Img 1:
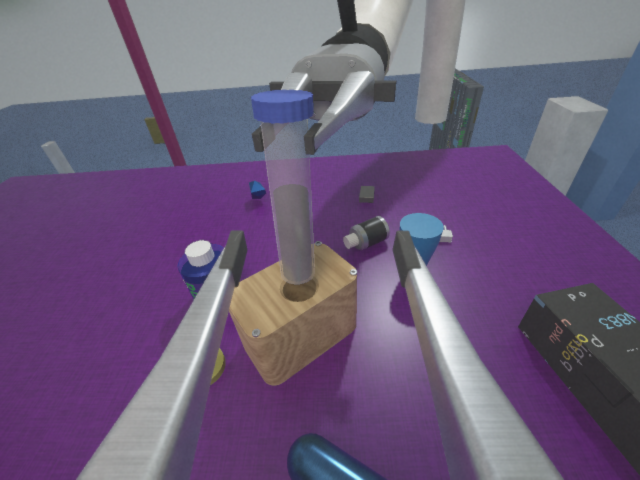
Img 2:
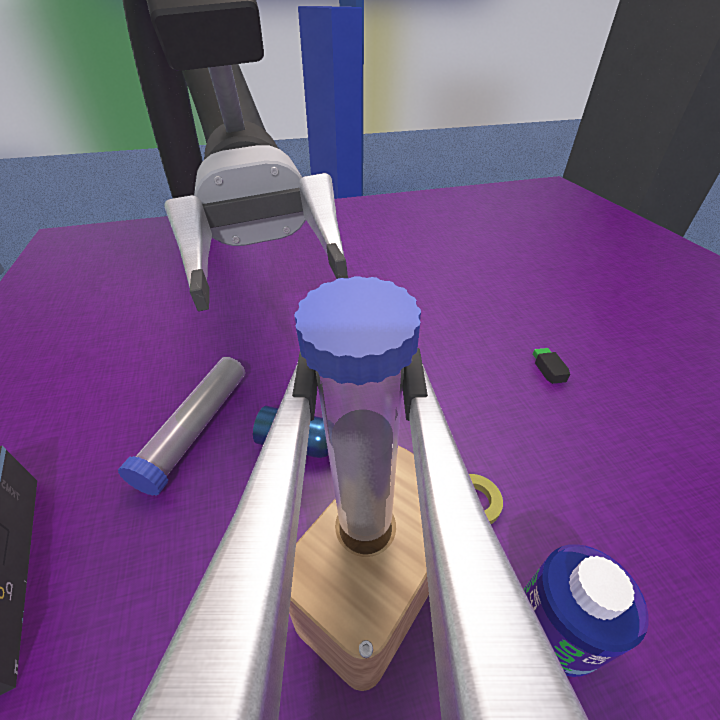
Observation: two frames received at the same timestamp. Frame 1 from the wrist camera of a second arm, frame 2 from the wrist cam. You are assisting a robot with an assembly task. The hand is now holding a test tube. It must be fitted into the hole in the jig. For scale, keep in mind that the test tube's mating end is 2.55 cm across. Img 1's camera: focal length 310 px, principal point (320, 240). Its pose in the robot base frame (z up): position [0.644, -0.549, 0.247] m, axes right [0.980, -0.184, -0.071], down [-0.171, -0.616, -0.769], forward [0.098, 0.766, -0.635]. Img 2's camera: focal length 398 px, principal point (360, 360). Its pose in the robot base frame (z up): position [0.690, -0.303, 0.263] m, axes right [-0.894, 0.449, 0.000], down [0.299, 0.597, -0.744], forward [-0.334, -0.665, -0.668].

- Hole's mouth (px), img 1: (299, 286)
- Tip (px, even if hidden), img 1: (298, 273)
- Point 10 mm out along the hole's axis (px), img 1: (297, 277)
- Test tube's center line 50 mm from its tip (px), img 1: (292, 216)
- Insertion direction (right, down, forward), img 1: [0.07, 0.77, 0.64]
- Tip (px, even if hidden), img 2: (365, 514)
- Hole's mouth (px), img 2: (365, 525)
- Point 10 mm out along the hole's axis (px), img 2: (365, 515)
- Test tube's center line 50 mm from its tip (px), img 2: (363, 460)
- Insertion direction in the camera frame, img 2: [0.00, 0.74, 0.67]
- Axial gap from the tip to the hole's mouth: 14 mm
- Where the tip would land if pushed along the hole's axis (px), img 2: (365, 527)
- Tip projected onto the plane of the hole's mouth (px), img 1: (300, 285)

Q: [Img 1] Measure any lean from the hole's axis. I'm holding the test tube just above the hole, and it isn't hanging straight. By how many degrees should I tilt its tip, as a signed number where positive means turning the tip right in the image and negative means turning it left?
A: 3°

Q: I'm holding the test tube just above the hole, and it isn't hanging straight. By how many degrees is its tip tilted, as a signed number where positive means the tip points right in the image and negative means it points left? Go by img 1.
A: -3°

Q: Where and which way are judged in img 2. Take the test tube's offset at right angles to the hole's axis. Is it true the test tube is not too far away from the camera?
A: Yes

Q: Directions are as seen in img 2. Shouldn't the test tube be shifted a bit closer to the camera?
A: No
